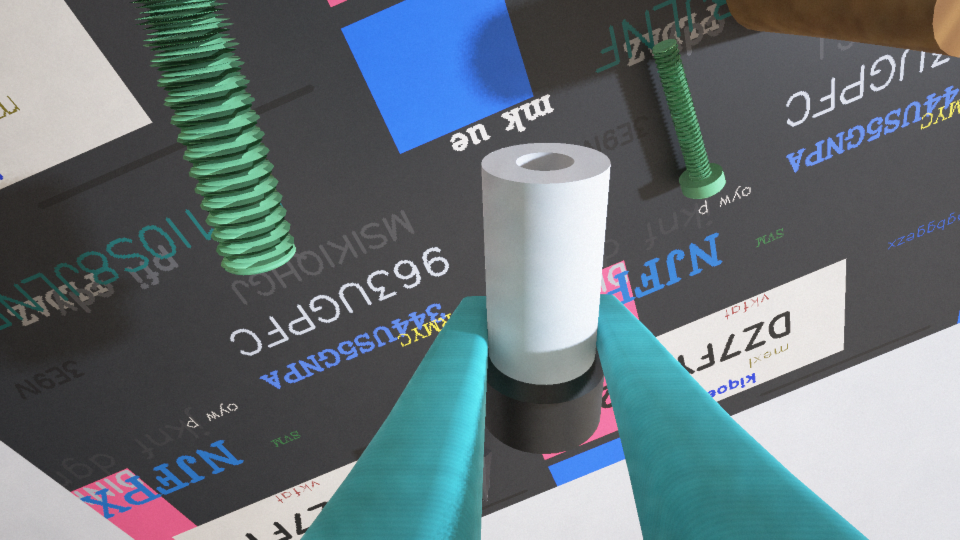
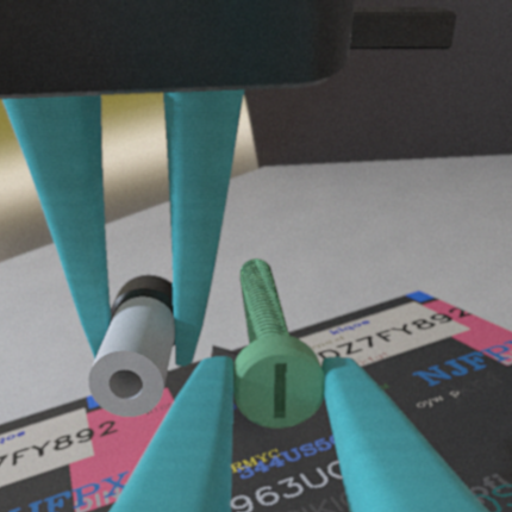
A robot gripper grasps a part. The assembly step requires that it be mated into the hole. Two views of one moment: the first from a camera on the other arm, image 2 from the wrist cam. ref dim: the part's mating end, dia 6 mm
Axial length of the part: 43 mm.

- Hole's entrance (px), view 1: x=545, y=161
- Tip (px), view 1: x=260, y=259
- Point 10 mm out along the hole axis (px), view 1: x=546, y=73
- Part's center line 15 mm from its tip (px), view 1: x=200, y=68
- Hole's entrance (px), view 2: x=125, y=384
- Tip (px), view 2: x=255, y=273
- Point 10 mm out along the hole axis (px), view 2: x=117, y=411
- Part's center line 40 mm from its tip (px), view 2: x=278, y=381
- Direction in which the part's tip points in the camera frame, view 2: [0.01, -0.41, 0.91]
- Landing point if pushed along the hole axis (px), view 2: x=255, y=272
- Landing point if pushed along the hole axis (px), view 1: x=261, y=262
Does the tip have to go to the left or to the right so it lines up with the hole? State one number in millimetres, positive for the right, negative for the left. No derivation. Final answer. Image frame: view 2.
-20.7
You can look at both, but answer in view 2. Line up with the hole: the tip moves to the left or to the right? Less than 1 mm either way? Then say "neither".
Left
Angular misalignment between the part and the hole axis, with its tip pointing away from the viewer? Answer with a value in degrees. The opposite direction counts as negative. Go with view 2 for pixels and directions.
0.5
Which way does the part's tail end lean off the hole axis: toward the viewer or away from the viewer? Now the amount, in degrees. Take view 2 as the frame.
Toward, 0.5°
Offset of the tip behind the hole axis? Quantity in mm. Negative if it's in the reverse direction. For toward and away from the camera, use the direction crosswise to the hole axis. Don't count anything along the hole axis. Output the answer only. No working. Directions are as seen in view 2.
-27.9
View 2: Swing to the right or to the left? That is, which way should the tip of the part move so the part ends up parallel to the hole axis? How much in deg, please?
Right, 2.8°
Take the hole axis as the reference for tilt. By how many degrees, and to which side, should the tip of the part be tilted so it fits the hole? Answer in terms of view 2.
2.8° to the right
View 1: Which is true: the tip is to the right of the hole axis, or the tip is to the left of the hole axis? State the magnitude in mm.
Left, 28.3 mm
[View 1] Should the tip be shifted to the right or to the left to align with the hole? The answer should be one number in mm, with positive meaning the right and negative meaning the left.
28.3
